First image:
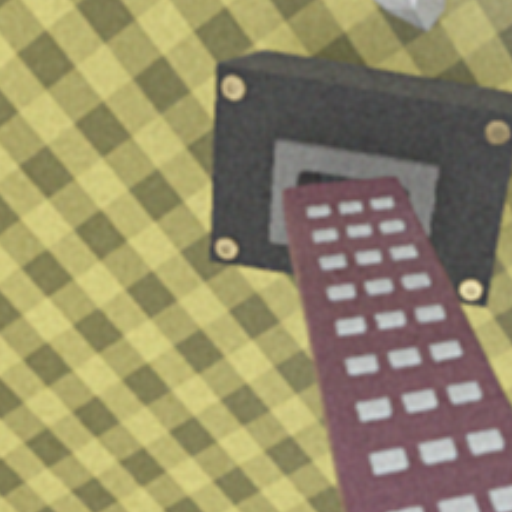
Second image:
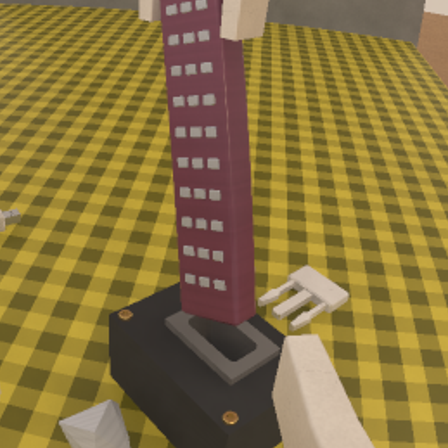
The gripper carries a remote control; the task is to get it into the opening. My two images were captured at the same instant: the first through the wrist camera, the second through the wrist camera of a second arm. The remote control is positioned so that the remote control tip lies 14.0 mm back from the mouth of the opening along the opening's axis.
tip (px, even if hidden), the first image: (342, 204)
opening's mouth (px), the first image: (351, 206)
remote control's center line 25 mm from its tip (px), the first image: (358, 251)
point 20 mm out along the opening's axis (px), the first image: (335, 227)
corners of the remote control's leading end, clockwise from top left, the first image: (286, 190), (393, 178), (395, 218), (291, 231)
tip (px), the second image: (218, 315)
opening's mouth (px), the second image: (222, 333)
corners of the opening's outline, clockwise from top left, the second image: (185, 321), (212, 306), (260, 346), (232, 363)
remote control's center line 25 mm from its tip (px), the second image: (215, 258)
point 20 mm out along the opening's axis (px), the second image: (227, 300)
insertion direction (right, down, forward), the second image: [-0.02, 0.87, 0.50]
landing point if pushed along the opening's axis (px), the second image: (214, 337)
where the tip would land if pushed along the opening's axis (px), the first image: (353, 191)

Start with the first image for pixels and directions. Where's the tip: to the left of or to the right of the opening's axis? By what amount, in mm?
1 mm right

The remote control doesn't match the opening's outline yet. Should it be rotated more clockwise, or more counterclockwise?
It should be rotated more clockwise.

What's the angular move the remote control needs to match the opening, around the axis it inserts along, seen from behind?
10 degrees clockwise

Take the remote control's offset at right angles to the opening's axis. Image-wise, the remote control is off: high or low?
High

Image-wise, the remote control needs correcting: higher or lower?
Lower

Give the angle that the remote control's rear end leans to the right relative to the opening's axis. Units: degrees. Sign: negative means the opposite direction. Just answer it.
+20

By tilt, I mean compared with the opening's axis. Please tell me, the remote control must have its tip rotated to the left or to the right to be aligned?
To the right.

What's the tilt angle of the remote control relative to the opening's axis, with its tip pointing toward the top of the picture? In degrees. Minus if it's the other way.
+11

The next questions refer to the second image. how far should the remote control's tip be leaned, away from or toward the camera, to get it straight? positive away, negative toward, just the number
+20°

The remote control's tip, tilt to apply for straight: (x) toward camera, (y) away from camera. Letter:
y
